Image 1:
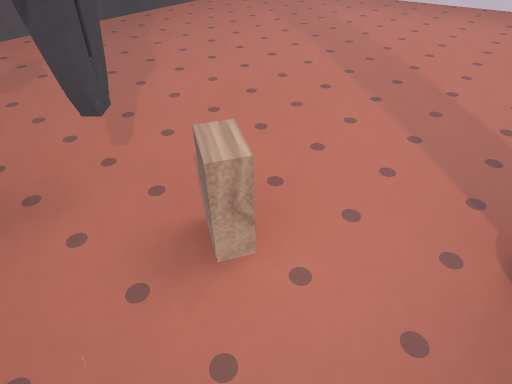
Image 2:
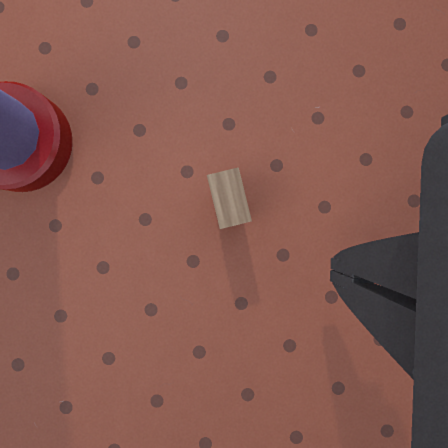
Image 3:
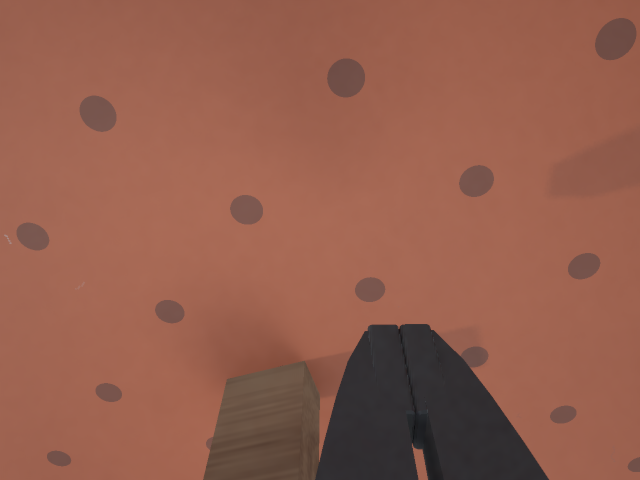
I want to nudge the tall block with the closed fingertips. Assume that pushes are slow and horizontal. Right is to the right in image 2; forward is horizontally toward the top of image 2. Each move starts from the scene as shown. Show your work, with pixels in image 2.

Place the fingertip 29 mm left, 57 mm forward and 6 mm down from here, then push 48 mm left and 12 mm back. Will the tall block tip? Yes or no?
Center of mass: (228, 203)
Path: (291, 184) to (221, 201)
The push is 51 mm up, and the edge of the base is 11 mm past the center of mass.
Tipping takes table friction over about 0.2, and most tables have more.
Answer: Yes

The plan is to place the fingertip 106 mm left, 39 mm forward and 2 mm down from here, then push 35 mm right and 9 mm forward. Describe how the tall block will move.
Center of mass: (228, 203)
Path: (178, 211) to (231, 198)
The push is 55 mm up, and the edge of the base is 11 mm past the center of mass.
Tipping takes table friction over about 0.2, and most tables have more.
Answer: It starts to tip over.

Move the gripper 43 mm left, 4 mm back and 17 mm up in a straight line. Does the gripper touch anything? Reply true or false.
Path of the gripper's tip: (339, 269) to (279, 281)
Height above the table: 57 mm to 74 mm
Nothing is in the way.
Answer: false

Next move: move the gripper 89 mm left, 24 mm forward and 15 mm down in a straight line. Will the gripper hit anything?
Path of the gripper's tip: (339, 269) to (205, 232)
Height above the table: 57 mm to 42 mm
After 62 mm, a finger hits the tall block at (242, 223).
Answer: Yes.
